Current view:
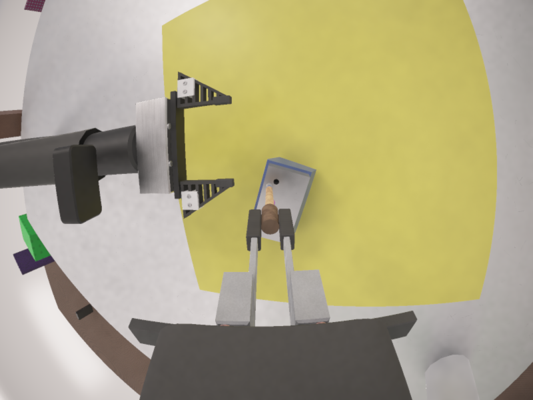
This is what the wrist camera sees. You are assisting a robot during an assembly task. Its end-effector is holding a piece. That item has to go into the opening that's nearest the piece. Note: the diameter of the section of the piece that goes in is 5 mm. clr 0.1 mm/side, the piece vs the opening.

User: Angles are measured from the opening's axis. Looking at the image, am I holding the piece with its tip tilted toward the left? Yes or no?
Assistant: Yes

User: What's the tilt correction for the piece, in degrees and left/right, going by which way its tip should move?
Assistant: 5° right

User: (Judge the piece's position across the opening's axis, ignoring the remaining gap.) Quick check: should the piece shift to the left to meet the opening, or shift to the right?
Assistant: It should shift to the right.

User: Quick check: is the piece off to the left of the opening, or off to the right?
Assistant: It's off to the left.

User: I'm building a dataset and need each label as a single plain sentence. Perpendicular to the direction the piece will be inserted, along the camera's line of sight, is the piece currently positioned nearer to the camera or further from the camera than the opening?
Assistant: It is positioned further from the camera.

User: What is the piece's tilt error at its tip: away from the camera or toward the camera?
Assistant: The tip is off by 8° toward the camera.

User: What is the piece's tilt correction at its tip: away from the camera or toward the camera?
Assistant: The tip needs 8° away from the camera.
